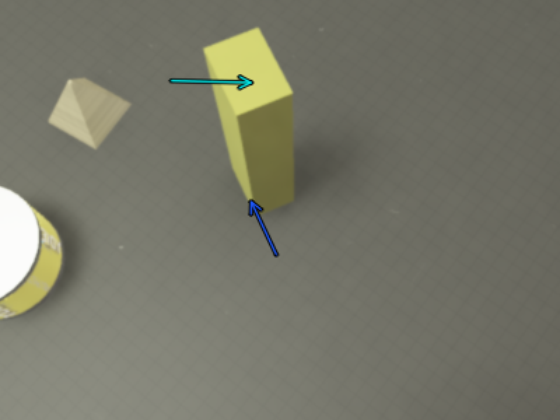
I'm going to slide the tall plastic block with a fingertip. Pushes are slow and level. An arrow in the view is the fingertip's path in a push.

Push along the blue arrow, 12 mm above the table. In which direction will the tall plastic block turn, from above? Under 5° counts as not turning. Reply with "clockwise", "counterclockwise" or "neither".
clockwise
